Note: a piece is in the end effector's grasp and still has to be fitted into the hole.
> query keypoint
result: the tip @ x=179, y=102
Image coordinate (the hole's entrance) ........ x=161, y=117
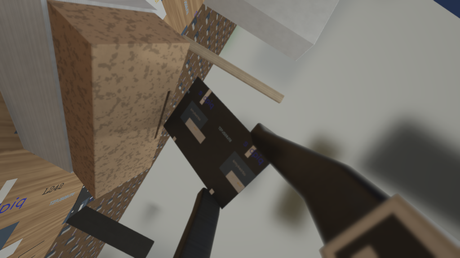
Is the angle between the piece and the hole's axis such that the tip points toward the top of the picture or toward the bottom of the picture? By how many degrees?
7 degrees up

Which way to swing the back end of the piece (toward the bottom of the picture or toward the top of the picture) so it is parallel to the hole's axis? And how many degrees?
7 degrees up

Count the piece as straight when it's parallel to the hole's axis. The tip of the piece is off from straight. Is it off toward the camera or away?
away

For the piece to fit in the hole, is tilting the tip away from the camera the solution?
No

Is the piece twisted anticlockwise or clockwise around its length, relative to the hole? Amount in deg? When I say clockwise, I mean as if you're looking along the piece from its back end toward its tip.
20 degrees clockwise

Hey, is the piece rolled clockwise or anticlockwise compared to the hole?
clockwise
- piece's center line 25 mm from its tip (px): x=196, y=123
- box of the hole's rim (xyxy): [153, 90, 170, 139]
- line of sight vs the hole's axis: 62 degrees
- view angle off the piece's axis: 53 degrees
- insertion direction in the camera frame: [-0.72, -0.66, 0.21]
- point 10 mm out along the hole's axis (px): x=169, y=125
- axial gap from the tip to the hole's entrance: 1.2 mm
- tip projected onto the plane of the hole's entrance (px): x=178, y=101
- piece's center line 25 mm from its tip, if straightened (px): x=200, y=122
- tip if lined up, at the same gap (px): x=162, y=118
